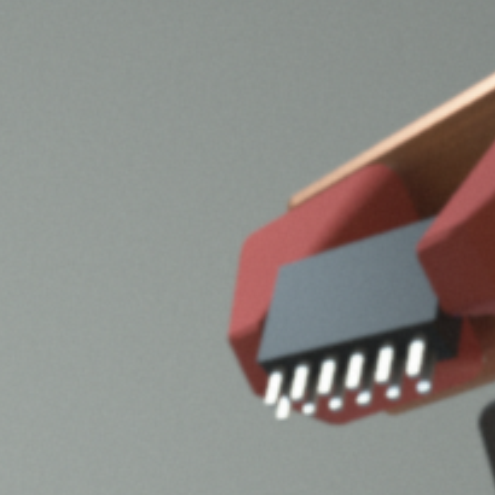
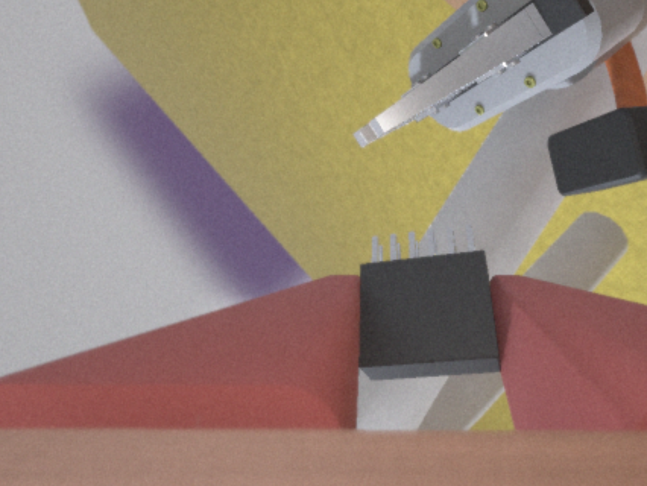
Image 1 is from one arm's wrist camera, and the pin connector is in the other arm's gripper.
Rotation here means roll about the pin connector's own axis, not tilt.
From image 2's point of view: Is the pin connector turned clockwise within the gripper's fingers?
no
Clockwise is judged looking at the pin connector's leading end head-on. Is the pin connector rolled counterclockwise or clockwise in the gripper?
clockwise
